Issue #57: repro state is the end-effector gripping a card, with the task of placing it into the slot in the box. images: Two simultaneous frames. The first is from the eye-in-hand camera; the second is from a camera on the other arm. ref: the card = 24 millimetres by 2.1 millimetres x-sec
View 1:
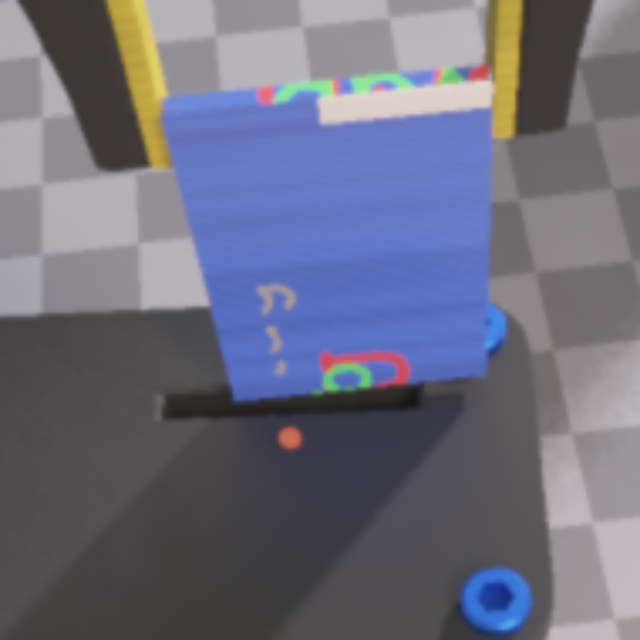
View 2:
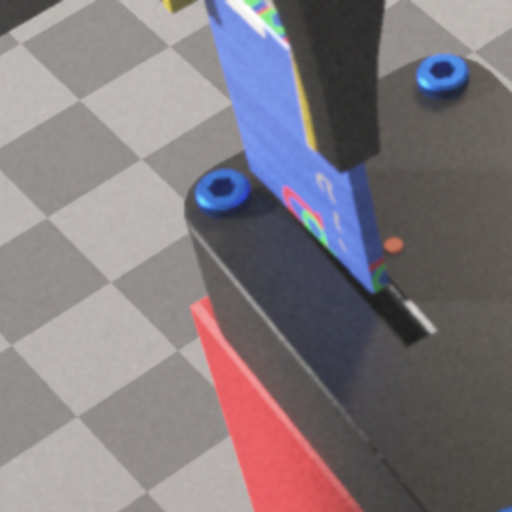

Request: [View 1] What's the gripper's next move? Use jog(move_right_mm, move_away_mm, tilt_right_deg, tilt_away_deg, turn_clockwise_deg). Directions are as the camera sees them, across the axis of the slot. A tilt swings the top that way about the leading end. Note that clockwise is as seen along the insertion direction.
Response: jog(-6.8, -0.1, 1, -2, 3)
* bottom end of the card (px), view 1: [359, 380]
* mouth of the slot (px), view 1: [290, 398]
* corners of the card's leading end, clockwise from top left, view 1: [234, 384], [483, 358], [485, 376], [235, 402]
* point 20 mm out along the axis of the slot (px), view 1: [263, 245]
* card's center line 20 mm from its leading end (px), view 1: [340, 218]
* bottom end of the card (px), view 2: [318, 226]
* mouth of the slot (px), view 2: [357, 267]
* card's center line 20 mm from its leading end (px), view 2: [288, 100]
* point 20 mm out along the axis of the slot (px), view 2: [332, 139]
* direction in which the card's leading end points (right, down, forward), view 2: [0.06, 0.51, 0.86]
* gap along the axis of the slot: 1 mm
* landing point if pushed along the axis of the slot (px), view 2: [320, 233]
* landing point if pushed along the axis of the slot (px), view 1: [360, 388]
